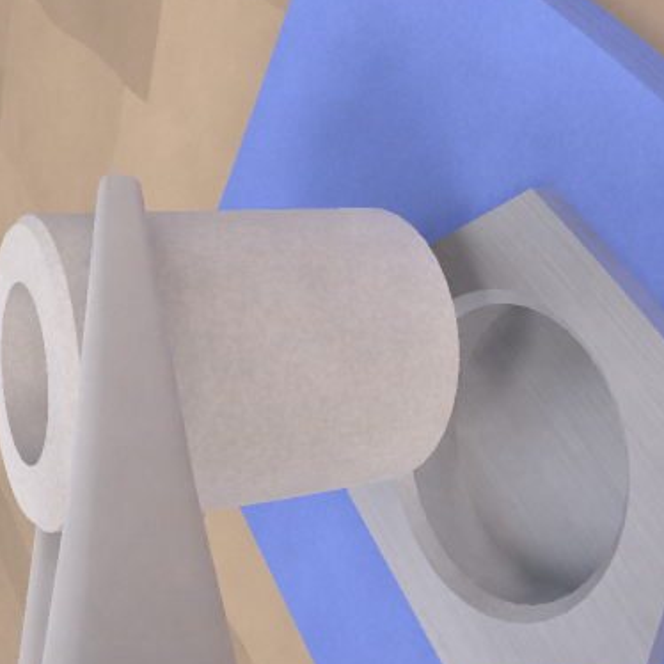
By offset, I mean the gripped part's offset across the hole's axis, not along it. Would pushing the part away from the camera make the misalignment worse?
Yes
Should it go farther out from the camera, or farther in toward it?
Farther in toward the camera, 14.8 mm.
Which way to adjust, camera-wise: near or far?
Near.
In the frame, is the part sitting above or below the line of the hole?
Above
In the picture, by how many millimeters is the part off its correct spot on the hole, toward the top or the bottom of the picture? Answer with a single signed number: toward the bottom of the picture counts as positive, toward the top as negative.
-18.9 mm
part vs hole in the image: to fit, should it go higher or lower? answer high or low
low
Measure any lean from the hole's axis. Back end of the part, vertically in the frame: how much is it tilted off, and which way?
2°, up
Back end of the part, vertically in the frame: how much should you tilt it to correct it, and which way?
2°, down
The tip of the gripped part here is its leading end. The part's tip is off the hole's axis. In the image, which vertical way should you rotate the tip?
Up
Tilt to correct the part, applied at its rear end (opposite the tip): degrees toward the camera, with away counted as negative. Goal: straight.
2°
